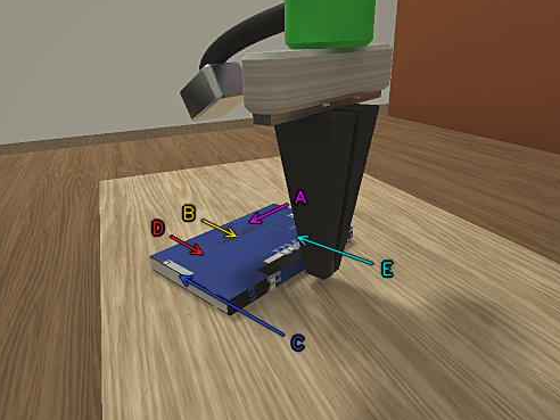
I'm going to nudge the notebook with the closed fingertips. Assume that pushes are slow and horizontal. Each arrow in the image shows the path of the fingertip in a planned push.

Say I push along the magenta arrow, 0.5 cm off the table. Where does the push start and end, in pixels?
From (287, 204) to (250, 221)

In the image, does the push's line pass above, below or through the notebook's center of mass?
Above it

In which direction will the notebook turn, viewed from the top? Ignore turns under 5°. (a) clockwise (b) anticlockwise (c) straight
b
